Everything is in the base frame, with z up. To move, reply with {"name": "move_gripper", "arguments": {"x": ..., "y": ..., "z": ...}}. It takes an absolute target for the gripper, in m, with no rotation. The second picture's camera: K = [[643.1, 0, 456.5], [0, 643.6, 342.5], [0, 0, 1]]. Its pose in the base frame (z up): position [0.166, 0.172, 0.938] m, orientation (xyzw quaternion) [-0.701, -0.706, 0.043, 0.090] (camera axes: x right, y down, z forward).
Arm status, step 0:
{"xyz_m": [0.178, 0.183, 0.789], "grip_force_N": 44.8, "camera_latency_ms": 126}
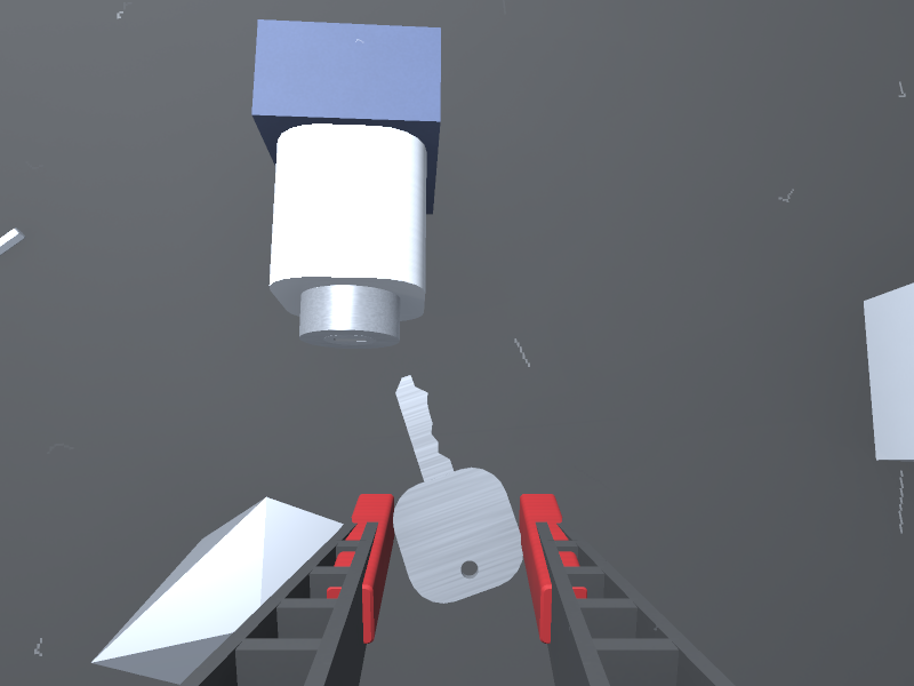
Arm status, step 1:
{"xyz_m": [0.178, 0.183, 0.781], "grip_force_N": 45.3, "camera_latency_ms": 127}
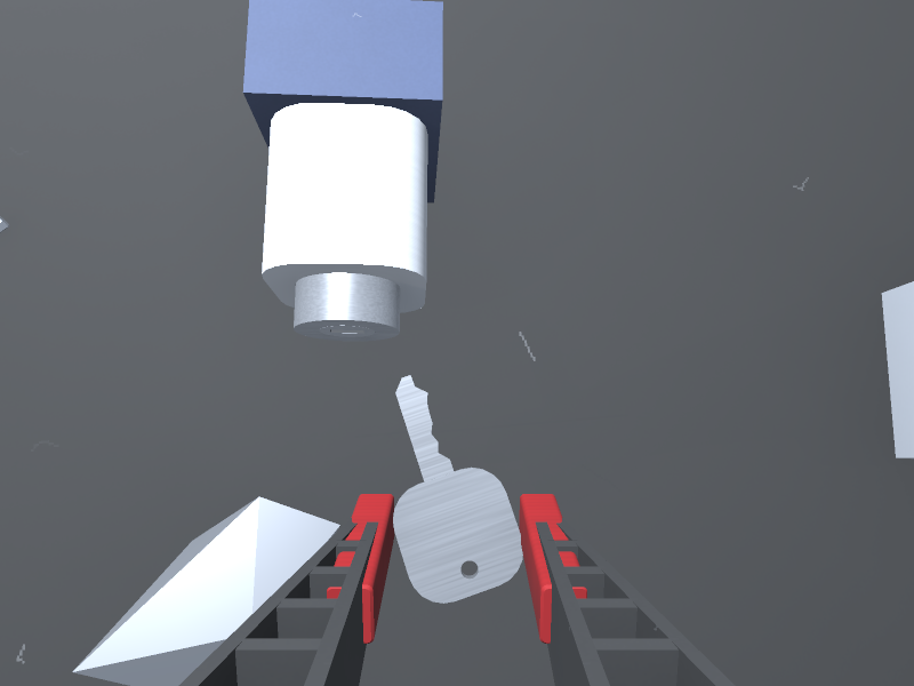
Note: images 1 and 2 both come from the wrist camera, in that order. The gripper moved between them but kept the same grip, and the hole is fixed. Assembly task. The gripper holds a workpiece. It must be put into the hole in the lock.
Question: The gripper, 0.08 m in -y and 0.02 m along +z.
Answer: {"name": "move_gripper", "arguments": {"x": 0.178, "y": 0.103, "z": 0.801}}
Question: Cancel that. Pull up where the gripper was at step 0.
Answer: [0.178, 0.183, 0.789]
